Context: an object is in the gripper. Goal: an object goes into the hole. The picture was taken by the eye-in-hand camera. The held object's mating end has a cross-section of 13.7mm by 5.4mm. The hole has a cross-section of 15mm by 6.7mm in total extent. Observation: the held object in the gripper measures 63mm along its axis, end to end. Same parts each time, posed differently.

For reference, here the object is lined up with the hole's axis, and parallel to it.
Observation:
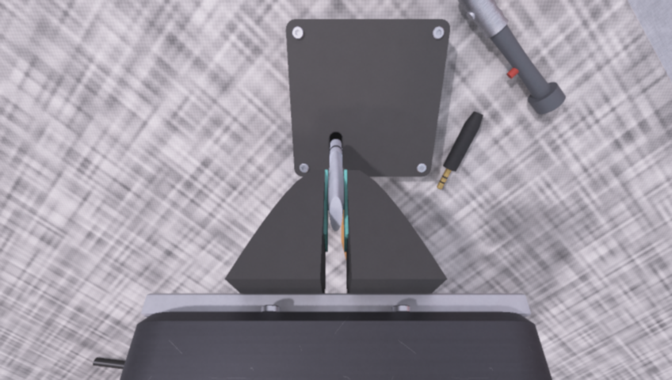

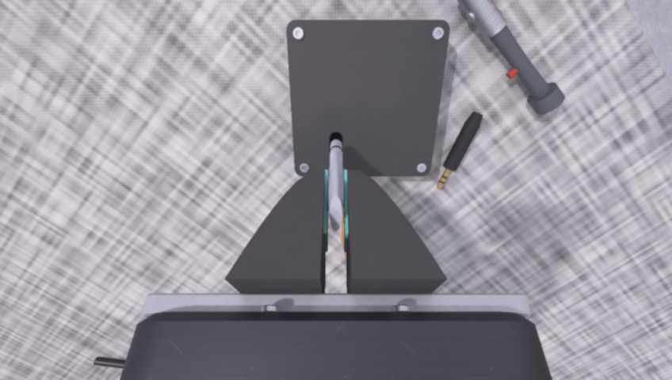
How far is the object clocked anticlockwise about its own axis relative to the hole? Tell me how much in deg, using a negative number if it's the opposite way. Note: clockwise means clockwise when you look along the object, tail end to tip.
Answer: 0.0
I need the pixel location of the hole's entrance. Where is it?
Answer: (336, 146)
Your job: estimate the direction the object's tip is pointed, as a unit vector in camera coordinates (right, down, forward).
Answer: [0.00, -0.41, 0.91]
